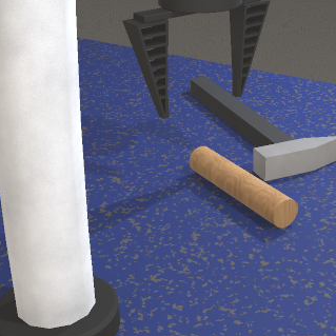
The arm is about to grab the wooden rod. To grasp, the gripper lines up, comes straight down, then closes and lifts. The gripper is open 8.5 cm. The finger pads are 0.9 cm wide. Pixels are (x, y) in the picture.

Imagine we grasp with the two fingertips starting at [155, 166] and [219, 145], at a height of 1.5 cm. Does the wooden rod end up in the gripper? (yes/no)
no
